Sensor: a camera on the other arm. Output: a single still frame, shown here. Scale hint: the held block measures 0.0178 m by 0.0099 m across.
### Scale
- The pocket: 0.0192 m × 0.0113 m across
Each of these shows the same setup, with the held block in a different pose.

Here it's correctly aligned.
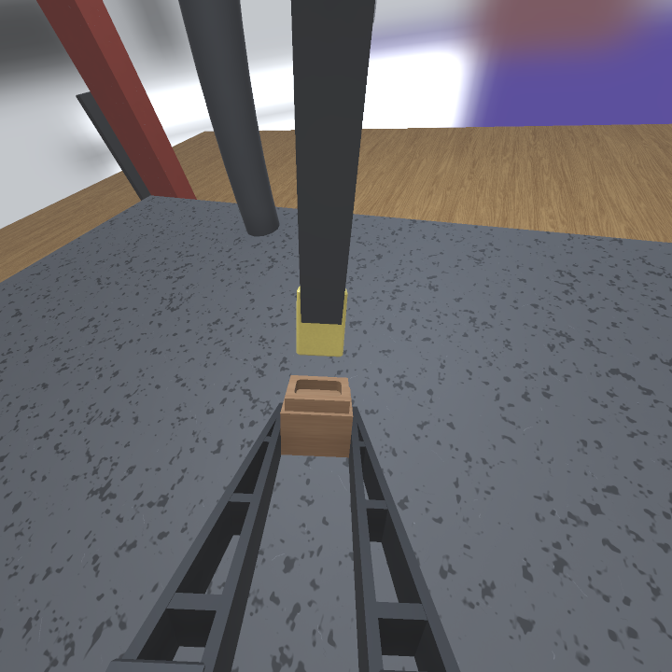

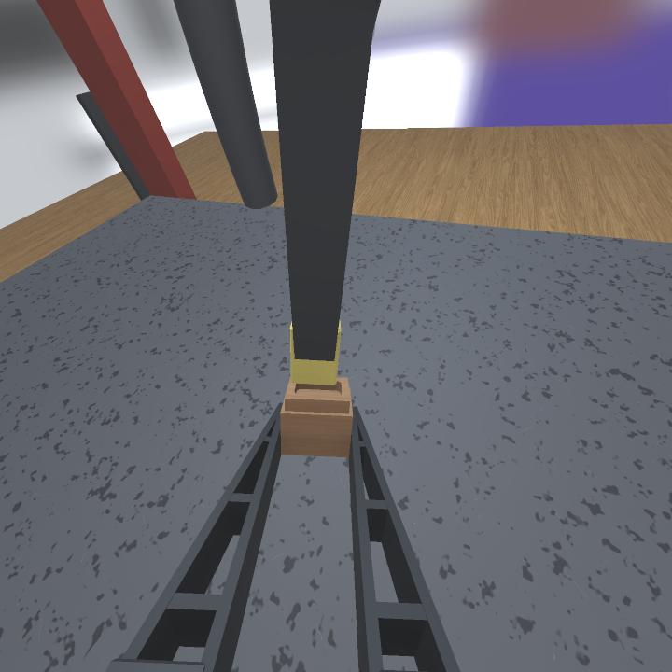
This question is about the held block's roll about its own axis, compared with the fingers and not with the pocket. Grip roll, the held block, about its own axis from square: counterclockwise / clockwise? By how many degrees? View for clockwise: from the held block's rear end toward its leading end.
0°
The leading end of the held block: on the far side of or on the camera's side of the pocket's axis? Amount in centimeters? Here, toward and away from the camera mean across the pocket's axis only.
0.13 cm to the camera's side
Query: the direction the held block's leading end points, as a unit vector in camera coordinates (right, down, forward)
[-0.06, 0.86, 0.51]

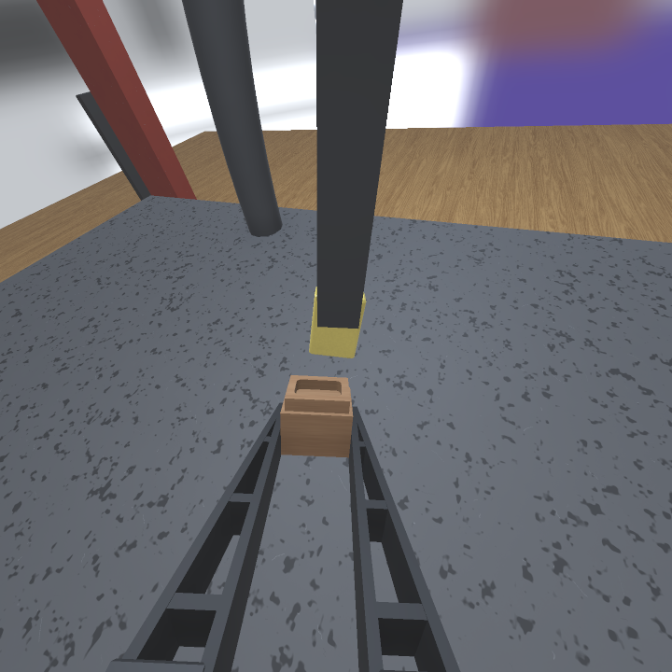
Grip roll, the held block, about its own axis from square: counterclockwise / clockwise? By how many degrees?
0°
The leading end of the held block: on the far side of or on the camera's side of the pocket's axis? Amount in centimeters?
0.15 cm to the far side
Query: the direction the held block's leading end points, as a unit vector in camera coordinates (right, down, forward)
[-0.13, 0.84, 0.53]
